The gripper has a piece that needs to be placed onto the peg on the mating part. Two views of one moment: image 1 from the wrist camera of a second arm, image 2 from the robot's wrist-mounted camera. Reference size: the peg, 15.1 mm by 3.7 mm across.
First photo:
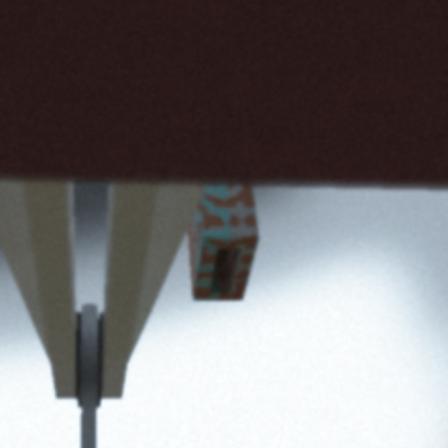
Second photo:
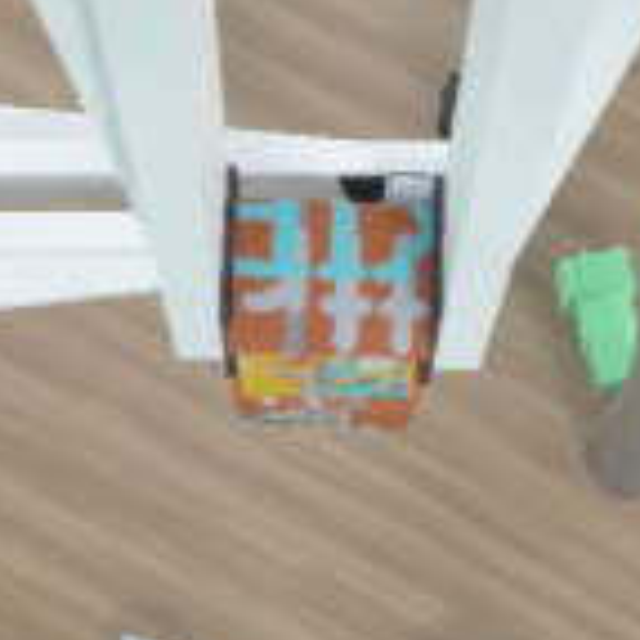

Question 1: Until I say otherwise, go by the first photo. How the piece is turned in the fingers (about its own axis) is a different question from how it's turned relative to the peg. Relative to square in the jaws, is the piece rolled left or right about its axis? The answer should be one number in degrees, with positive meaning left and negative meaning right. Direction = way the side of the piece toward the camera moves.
0
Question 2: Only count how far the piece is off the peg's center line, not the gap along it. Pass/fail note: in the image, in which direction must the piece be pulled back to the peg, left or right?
Left
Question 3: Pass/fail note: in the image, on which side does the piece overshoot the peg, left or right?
Right
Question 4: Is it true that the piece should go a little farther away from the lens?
Yes
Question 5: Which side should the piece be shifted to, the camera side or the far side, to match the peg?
The far side, 13.0 mm.
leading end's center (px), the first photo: [224, 271]
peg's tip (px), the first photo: [89, 319]
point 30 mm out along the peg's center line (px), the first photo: [90, 219]
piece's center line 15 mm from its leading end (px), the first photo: [219, 218]
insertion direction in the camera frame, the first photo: [0.02, 0.89, -0.46]
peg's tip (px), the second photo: [440, 183]
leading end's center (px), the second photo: [325, 384]
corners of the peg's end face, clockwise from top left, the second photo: [394, 176], [486, 178], [486, 191], [394, 189]
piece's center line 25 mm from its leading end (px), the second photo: [327, 357]
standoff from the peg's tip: 2.8 mm
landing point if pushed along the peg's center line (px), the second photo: [325, 387]
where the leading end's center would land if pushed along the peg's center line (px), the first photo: [225, 281]
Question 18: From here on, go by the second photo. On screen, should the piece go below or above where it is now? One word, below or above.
above
